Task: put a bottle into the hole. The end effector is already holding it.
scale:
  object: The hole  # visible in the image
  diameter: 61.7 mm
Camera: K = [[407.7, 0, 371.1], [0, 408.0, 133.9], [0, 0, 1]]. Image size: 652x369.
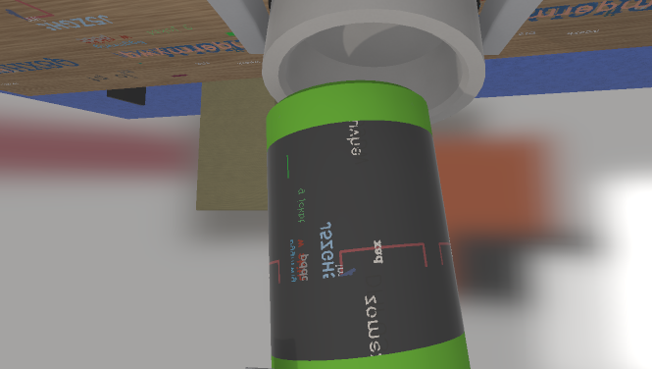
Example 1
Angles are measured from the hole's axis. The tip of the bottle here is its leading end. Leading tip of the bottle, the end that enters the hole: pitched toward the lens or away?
Toward the lens
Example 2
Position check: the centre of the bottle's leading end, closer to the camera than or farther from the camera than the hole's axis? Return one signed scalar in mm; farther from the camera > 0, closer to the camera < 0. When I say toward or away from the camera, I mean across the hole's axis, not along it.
13.3
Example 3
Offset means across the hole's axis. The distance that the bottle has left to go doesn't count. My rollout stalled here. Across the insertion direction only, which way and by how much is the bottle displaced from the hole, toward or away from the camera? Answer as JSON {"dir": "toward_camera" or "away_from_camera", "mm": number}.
{"dir": "away_from_camera", "mm": 13.3}
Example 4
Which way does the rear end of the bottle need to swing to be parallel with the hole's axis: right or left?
left
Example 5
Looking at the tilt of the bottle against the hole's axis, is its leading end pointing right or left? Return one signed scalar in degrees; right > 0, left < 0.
-7
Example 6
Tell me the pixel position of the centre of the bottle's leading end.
(347, 114)
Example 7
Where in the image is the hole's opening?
(373, 85)
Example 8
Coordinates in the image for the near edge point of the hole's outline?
(377, 27)
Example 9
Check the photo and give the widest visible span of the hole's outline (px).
178 px
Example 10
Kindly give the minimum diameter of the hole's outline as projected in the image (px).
97 px
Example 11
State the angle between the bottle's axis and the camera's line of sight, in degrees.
68 degrees
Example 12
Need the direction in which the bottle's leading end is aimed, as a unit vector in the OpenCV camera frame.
[-0.10, -0.94, 0.33]
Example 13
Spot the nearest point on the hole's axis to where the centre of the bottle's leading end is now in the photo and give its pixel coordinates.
(373, 96)
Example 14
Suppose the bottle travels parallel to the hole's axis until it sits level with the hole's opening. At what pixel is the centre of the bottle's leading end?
(348, 103)
